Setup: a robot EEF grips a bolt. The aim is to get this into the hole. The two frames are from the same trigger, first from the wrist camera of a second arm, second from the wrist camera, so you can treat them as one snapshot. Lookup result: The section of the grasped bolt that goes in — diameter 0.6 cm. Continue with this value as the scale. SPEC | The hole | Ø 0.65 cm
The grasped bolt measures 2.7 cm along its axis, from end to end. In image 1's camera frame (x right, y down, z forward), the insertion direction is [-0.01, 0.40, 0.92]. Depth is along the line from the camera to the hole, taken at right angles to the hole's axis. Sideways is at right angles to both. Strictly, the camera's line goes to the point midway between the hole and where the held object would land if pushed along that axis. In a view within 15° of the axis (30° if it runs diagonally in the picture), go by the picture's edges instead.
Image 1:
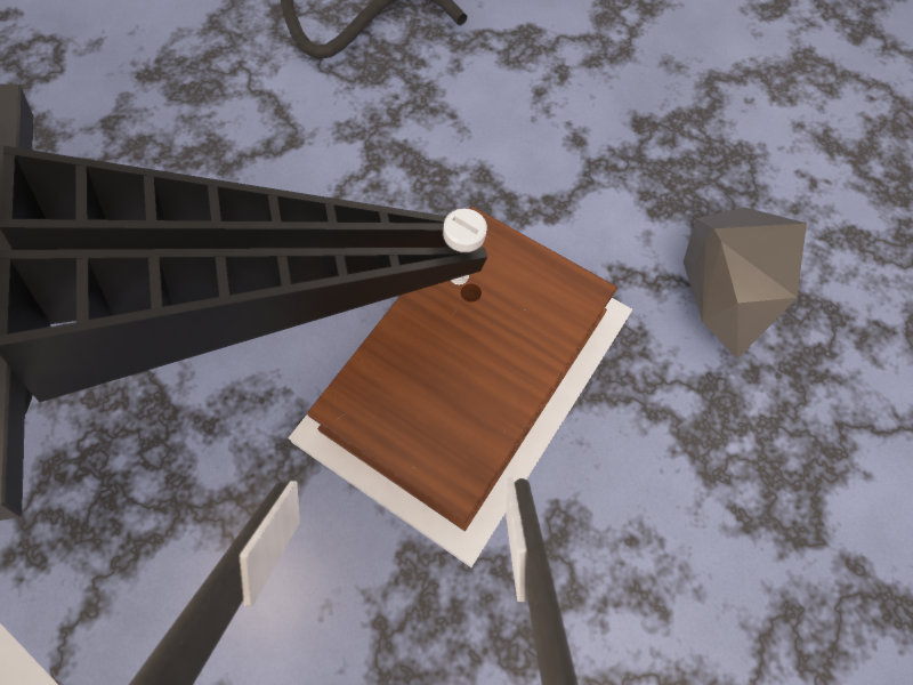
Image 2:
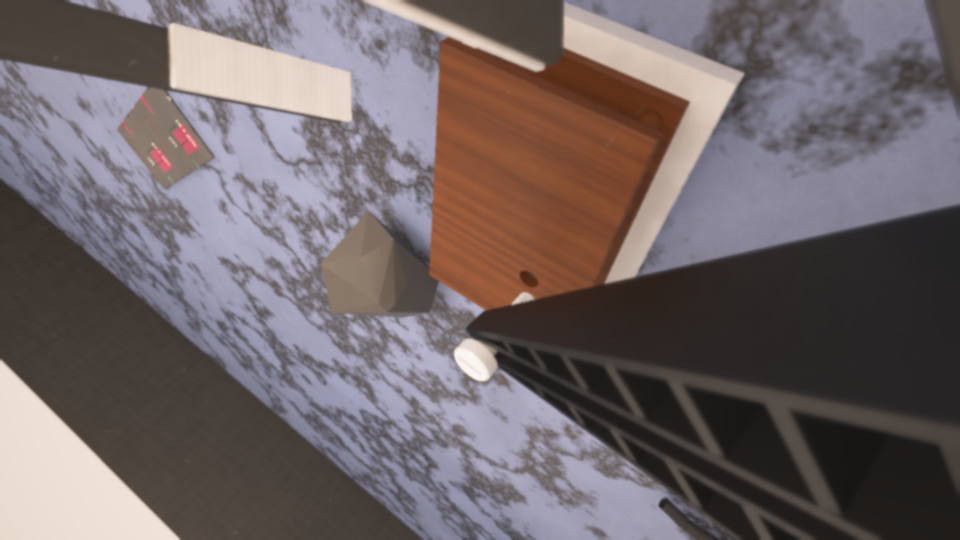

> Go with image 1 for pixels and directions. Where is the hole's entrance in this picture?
(471, 292)
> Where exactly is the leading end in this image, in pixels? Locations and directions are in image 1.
(458, 276)
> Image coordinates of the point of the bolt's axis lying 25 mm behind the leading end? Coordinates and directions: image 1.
(465, 229)
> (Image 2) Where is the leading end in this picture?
(529, 300)
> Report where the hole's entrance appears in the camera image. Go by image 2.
(528, 279)
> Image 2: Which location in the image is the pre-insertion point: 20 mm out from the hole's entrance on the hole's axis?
(491, 323)
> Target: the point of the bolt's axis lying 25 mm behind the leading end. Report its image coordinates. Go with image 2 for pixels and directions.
(474, 360)
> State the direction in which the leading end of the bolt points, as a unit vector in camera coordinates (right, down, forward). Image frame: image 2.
[0.61, -0.60, 0.52]
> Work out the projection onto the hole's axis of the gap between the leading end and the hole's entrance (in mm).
7.1 mm
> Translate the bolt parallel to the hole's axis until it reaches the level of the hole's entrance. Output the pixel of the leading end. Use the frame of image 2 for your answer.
(541, 285)
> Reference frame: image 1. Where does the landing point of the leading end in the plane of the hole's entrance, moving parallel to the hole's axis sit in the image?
(458, 287)
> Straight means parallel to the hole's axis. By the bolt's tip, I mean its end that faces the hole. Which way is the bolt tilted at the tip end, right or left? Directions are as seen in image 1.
Left
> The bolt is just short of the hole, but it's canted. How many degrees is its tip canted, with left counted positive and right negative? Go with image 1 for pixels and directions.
+4°
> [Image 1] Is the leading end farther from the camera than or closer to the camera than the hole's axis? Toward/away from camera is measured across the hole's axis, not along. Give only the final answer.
Farther
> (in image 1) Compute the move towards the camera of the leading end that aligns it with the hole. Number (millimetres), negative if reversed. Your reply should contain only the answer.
1.7
